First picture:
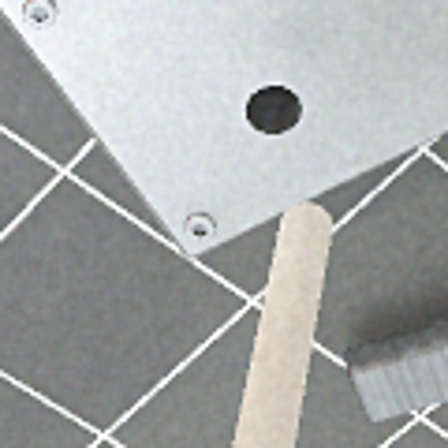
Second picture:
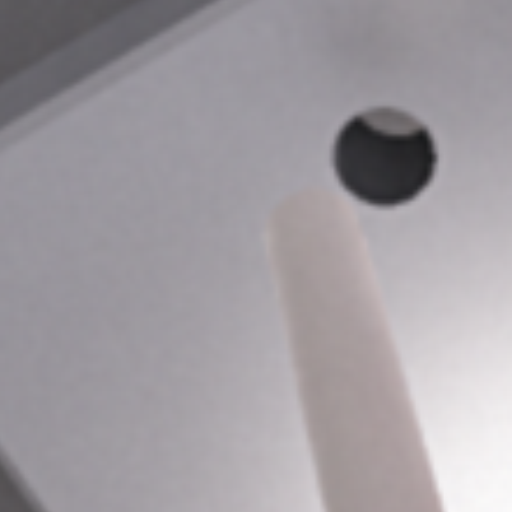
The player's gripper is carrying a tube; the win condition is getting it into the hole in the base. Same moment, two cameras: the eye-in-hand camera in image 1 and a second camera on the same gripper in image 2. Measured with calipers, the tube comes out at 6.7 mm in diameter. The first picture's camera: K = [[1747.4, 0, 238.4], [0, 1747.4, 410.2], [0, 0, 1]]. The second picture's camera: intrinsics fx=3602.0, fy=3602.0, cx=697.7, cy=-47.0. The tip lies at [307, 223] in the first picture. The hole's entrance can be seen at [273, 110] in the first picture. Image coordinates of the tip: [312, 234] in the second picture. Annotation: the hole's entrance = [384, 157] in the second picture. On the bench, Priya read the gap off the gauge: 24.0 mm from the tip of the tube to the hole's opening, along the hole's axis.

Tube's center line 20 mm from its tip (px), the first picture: [288, 318]
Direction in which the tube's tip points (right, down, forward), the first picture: [0.14, -0.65, 0.75]
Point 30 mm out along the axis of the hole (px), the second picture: [357, 294]
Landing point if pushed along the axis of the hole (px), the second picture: [338, 130]
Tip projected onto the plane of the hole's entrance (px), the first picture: [297, 123]

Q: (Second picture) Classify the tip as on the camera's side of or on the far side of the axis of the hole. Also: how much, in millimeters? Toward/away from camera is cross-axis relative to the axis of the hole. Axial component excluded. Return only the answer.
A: 1.3 mm to the camera's side

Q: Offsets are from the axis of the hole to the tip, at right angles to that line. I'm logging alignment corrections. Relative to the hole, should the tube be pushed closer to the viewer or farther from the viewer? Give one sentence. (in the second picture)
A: It should be pushed farther from the viewer.

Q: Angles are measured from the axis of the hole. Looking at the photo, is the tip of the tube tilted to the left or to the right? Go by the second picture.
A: To the left.

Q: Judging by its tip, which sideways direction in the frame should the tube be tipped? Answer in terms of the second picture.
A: Right

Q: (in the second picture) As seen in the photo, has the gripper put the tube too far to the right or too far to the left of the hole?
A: It has put it too far to the left.

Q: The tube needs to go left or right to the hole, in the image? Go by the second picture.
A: Right
